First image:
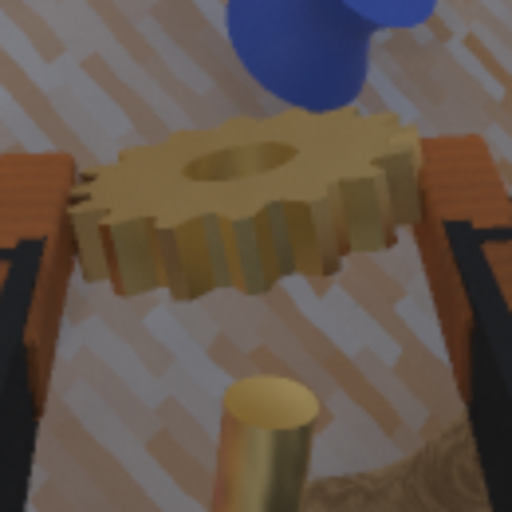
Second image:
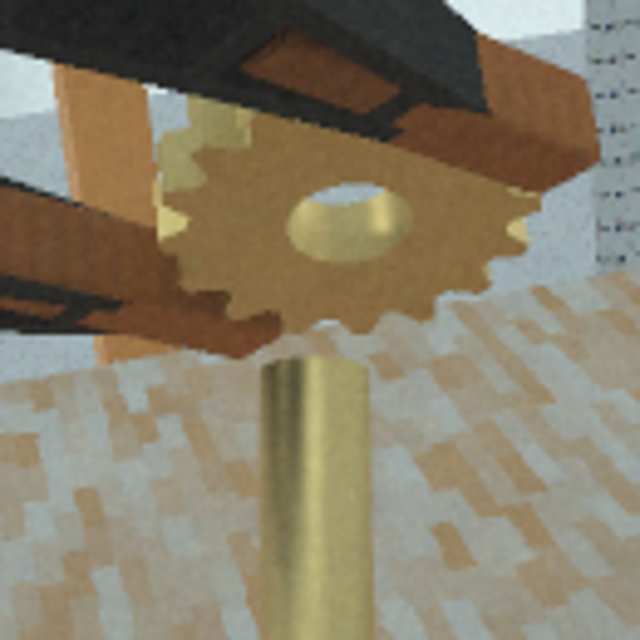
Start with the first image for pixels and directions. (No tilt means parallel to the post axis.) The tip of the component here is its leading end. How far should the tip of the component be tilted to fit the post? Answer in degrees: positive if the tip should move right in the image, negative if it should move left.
-17°
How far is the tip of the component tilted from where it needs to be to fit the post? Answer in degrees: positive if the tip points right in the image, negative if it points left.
+17°
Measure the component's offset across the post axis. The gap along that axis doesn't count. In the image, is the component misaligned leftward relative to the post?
Yes
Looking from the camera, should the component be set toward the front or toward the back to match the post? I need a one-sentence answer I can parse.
It should be set toward the front.
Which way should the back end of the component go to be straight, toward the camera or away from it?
Toward the camera, by 8°.
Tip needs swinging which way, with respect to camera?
Away from the camera.
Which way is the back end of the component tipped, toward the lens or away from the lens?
Away from the lens
